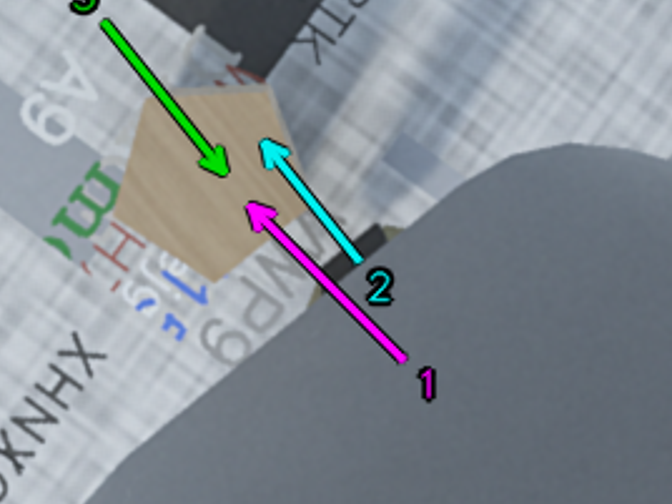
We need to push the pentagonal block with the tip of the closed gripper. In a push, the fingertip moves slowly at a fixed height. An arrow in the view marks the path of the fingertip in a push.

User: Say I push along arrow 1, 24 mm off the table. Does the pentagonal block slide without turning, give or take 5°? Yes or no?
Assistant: Yes
